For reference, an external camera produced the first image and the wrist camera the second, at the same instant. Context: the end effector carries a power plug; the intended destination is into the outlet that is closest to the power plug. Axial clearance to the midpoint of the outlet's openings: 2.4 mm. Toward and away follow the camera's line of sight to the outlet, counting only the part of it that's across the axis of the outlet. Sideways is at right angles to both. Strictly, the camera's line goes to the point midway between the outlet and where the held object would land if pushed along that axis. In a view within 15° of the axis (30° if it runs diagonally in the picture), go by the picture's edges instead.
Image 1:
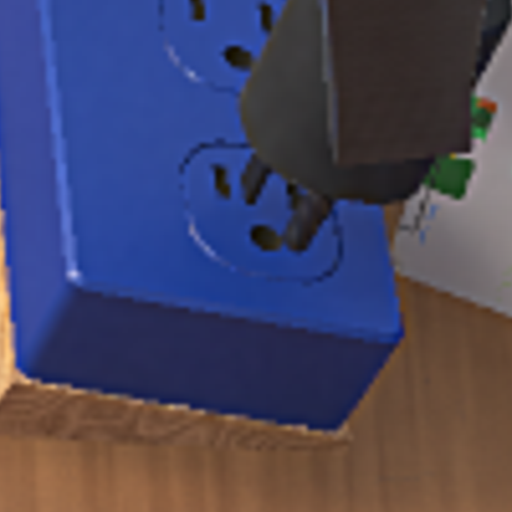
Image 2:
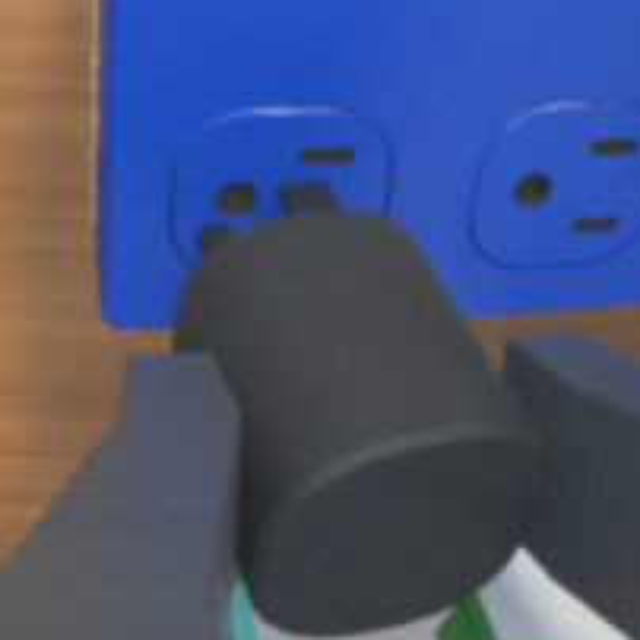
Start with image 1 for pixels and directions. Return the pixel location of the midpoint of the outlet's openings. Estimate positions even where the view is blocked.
(261, 211)
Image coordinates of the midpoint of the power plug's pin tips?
(287, 221)
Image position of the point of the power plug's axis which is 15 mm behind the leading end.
(323, 152)
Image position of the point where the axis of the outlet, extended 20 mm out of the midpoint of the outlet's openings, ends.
(310, 132)
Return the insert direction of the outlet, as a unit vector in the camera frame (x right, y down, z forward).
[-0.19, 0.63, 0.75]
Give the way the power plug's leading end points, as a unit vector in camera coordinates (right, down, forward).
[-0.21, 0.73, 0.65]
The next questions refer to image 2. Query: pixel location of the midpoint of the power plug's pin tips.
(256, 229)
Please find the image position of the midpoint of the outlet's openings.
(281, 198)
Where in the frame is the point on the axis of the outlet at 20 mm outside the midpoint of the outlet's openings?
(308, 295)
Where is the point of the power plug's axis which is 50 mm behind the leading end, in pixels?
(393, 520)
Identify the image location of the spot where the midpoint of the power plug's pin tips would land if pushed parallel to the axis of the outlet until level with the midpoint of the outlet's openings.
(253, 219)
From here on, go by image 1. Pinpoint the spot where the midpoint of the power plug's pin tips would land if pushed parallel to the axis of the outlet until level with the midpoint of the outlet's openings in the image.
(282, 230)
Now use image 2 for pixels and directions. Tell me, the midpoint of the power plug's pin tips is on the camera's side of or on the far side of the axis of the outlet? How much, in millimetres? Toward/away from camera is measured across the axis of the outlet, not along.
far side, 1.9 mm
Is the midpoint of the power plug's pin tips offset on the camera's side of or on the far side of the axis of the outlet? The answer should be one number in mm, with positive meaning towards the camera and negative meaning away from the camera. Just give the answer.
-1.9
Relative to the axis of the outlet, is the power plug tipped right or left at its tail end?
right
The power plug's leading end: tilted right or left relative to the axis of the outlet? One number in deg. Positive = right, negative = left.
-8
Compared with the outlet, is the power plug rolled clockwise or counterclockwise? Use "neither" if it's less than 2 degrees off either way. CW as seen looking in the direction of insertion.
neither
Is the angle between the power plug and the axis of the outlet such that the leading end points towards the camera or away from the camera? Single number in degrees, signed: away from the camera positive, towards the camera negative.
-3
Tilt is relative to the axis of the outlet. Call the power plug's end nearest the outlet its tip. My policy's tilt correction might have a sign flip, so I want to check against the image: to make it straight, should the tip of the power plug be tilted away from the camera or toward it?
The tip should be tilted away from the camera.
